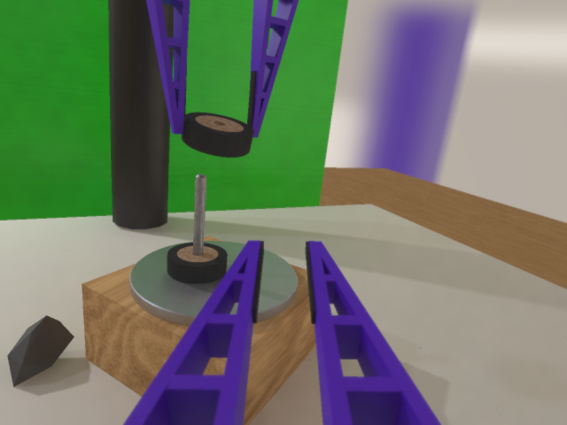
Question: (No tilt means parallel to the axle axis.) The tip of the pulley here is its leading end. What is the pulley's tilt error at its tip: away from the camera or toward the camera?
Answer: The tip is off by 11° away from the camera.
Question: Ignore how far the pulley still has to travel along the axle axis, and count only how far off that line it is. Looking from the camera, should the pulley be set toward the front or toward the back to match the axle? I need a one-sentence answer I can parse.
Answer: It should be set toward the back.
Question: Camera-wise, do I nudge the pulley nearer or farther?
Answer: farther
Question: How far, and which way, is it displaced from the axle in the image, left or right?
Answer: 8 mm right
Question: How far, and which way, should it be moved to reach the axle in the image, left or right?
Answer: 8 mm left
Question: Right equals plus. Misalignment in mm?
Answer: 8 mm
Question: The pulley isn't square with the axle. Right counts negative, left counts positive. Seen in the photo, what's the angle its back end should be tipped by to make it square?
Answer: 6°
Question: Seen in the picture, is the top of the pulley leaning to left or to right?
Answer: right
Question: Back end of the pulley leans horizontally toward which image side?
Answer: Right
